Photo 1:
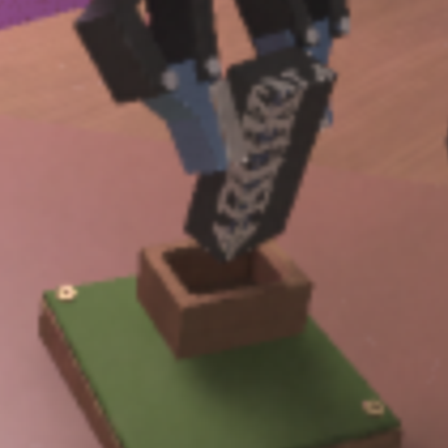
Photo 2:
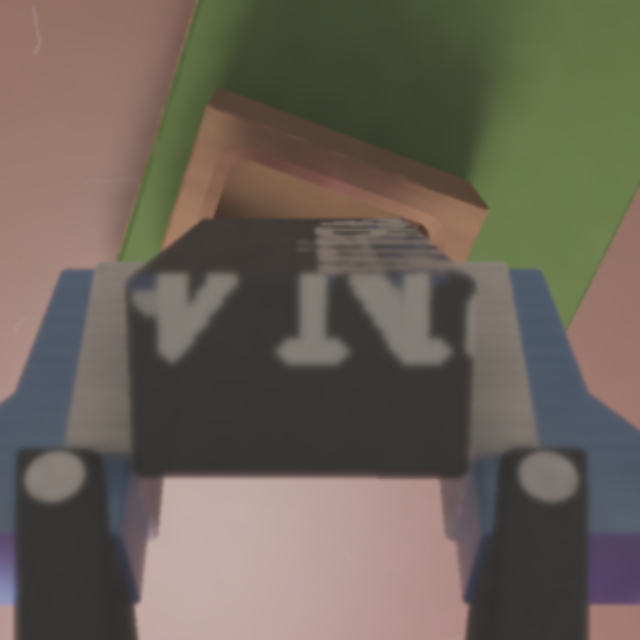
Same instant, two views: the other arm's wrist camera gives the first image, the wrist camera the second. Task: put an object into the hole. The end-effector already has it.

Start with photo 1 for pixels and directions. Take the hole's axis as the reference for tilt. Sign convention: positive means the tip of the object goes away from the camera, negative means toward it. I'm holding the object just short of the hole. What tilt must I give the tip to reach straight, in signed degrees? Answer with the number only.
-6
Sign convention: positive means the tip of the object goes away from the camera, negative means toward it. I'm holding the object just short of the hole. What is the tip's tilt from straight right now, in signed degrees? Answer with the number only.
6
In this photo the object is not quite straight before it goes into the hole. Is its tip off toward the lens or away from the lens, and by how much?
Away from the lens, 6°
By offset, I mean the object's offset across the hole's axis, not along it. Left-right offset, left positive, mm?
-1 mm
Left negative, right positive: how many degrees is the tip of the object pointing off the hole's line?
-7°
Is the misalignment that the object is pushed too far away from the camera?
Yes
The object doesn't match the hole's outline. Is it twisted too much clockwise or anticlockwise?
anticlockwise
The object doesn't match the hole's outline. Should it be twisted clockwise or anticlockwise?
clockwise
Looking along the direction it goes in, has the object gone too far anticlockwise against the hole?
Yes
